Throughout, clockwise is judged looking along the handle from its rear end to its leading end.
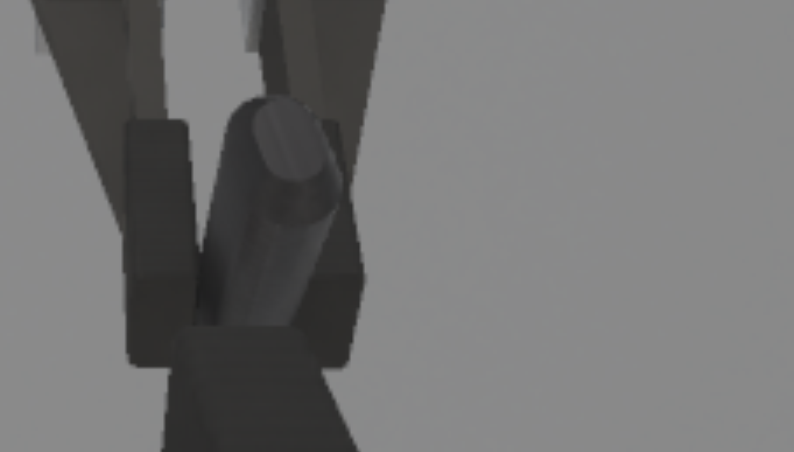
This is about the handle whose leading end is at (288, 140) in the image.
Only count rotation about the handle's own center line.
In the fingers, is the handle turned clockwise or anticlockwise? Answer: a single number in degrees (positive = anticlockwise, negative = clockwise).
-16
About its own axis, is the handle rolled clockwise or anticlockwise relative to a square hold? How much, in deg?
16° clockwise
